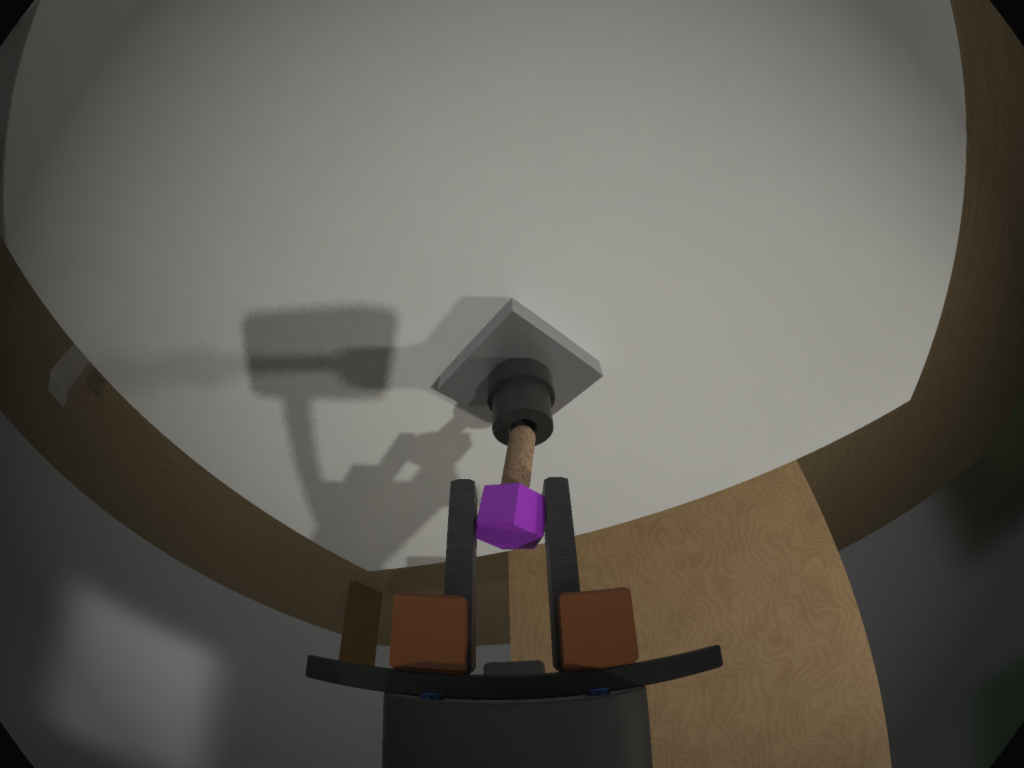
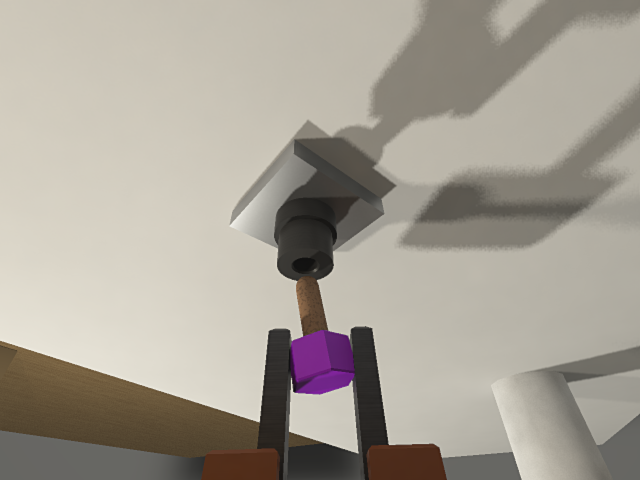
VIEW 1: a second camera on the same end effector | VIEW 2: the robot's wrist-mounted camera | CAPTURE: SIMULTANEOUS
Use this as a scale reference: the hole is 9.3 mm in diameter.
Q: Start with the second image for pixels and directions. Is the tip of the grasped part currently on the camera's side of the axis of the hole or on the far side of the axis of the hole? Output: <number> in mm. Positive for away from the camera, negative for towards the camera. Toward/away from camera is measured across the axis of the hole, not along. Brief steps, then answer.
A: The second image: tip at (305, 278), hole at (305, 266)
The first image: tip at (523, 428), hole at (523, 429)
Let g be the gap along the axis, d the offset away from the second image's camera, and s the offset to the right in the second image
s ≈ 0.1 mm
In the second image it looks 4.6 mm out along the axis: 0.81 g + 0.58 d = 4.6
In the first image it looks -0.3 mm out along the axis: 0.76 g - 0.64 d - 0.07 s = -0.3
Solving: g = 2.9 mm, d = 3.9 mm
Final answer: 3.9
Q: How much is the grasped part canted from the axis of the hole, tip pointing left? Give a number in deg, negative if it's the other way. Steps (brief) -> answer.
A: Tip at (305, 278)
30 mm back along its center line: (319, 353)
If it were straight, that would be at (304, 356)
The difference has a component of 14.6 px right
At about 3.11 px/mm, that's 14.6 / 3.11 = 4.7 mm
Its rear end leans asin(4.7 / 30) = 9° that way, so its tip points left
Final answer: 9
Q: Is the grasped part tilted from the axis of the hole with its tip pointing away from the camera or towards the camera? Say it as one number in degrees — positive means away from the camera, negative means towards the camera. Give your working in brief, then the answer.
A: Tip at (305, 278)
30 mm back along its center line: (319, 353)
If it were straight, that would be at (304, 356)
The difference has a component of 1.4 px towards the camera
At about 1.17 px/mm, that's 1.4 / 1.17 = 1.2 mm
Its rear end leans asin(1.2 / 30) = 2° that way, so its tip points away from the camera
Final answer: 2
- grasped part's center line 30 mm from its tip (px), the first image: (511, 508)
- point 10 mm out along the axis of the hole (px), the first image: (524, 452)
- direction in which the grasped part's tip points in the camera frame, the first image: [0.13, -0.70, 0.70]
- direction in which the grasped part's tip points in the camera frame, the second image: [-0.18, -0.74, 0.65]
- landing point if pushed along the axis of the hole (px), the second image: (305, 272)
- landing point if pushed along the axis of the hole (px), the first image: (523, 421)
